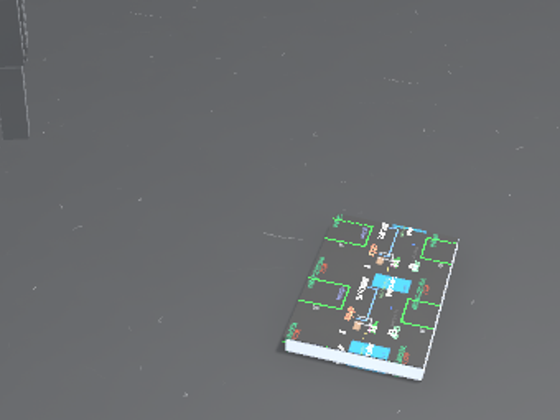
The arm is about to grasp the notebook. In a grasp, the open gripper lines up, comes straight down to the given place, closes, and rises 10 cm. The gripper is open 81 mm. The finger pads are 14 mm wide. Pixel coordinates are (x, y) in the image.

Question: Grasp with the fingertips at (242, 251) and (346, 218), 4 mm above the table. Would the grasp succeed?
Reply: No
